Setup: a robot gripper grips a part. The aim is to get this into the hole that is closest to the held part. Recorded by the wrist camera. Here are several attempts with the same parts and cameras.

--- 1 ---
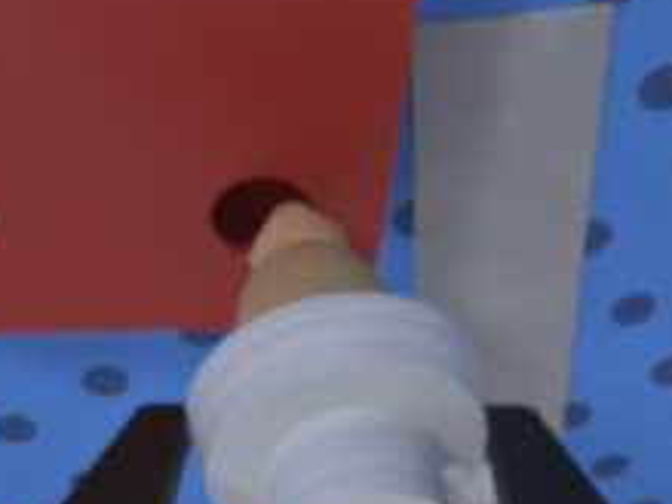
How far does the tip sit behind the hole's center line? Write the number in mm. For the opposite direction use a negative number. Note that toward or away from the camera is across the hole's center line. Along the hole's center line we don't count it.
0.5
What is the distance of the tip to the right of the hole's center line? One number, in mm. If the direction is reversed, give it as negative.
4.3
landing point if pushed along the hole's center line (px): (291, 218)

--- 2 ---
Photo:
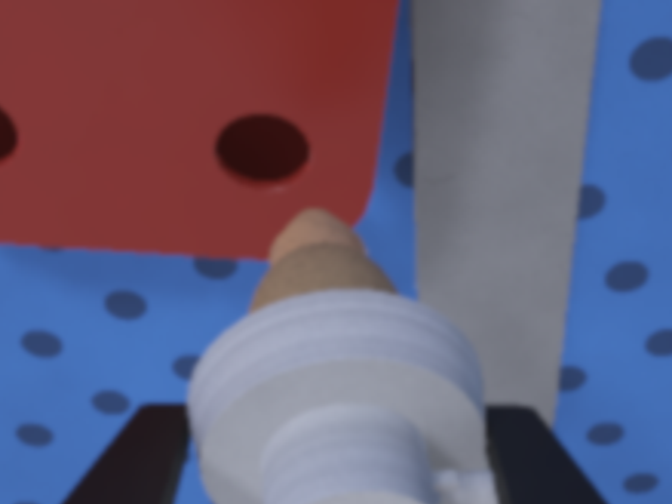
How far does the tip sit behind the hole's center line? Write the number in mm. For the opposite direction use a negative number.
-1.0
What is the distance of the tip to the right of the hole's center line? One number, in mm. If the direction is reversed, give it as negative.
8.7
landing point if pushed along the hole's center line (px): (316, 152)

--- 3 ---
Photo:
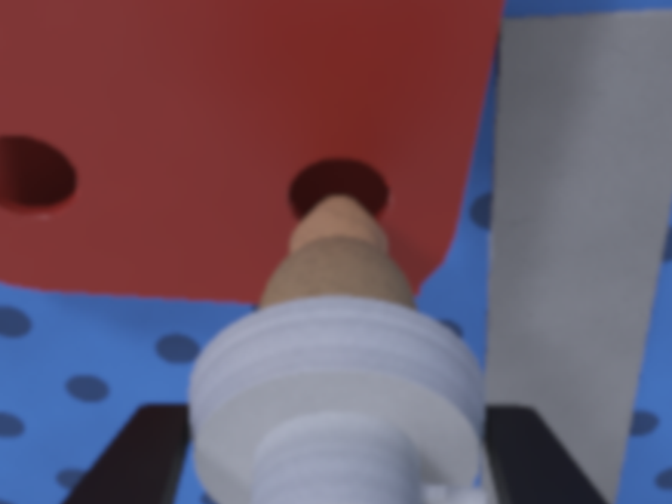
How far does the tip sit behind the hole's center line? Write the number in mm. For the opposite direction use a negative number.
0.0
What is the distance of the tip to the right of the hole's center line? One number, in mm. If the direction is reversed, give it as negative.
0.0
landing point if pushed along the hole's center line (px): (339, 199)
